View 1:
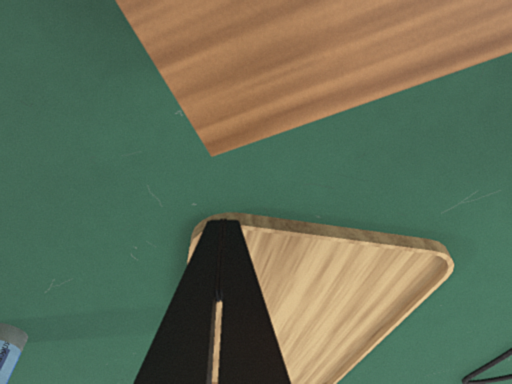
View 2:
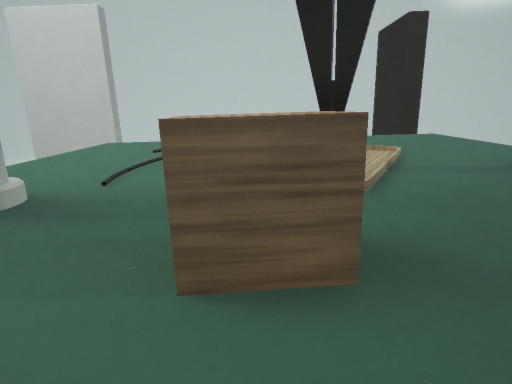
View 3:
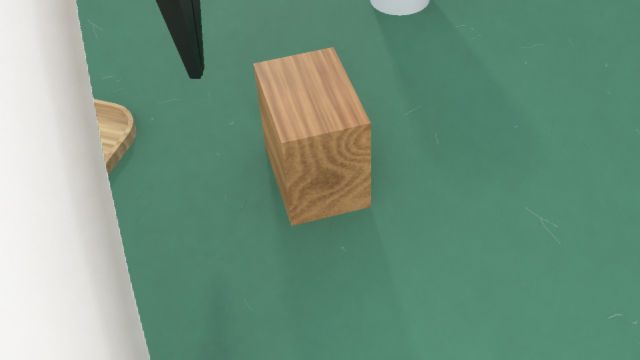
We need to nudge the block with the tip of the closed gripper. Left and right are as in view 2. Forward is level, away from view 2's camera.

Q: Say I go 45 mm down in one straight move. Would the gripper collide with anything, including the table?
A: No.
